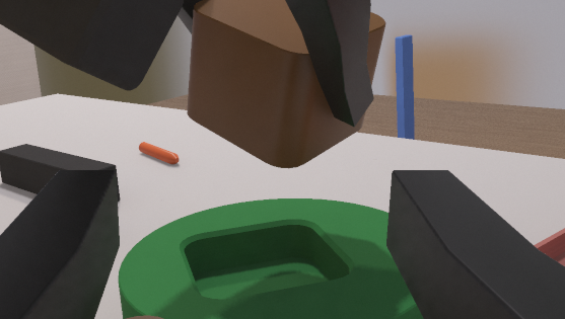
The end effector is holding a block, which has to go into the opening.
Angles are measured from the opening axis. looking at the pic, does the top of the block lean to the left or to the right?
right
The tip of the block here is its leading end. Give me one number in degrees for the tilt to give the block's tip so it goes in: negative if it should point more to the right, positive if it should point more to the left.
-10.2°
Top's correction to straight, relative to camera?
18.0° away from the camera.
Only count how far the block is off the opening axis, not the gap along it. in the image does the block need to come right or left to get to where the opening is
left
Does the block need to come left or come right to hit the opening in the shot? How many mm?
Left, 9.7 mm
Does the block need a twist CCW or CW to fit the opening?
It needs a 34.5° twist CW.
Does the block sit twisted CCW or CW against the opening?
It sits twisted 34.5° CCW.
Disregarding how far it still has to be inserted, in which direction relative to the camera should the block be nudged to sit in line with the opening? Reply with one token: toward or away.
toward
